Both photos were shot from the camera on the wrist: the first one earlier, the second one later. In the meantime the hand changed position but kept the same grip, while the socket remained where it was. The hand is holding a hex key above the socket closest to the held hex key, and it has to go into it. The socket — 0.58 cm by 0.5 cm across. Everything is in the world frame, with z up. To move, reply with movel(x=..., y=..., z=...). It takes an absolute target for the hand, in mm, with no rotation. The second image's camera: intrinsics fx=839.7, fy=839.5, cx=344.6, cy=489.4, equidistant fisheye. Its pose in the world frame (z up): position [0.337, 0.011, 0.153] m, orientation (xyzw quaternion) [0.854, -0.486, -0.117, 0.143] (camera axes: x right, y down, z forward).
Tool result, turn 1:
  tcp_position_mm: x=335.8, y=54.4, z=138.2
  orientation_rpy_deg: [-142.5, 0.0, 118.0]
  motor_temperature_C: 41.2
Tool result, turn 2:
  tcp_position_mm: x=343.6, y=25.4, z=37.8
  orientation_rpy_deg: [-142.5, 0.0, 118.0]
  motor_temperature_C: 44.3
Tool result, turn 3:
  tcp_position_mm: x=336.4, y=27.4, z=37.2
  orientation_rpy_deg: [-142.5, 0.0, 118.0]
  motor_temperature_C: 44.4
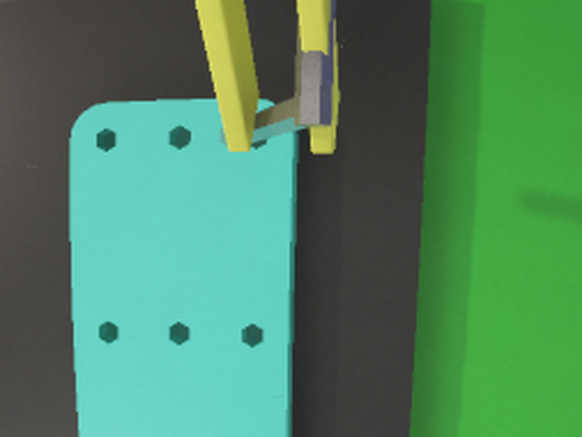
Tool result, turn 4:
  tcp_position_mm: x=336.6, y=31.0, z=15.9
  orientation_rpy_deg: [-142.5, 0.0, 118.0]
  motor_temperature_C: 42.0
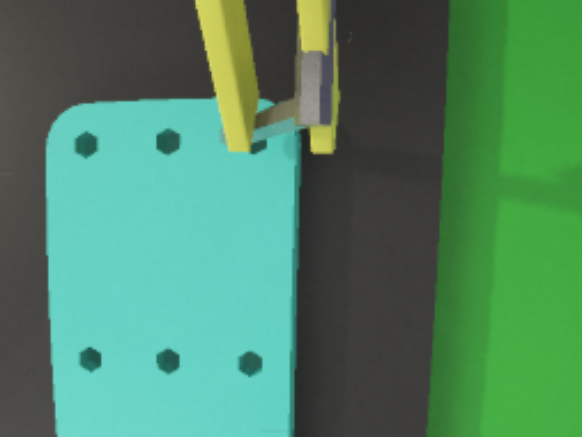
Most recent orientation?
[-142.5, 0.0, 118.0]
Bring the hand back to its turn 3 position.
movel(x=336.4, y=27.4, z=37.2)
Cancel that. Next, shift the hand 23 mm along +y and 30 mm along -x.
movel(x=306.6, y=54.0, z=15.9)
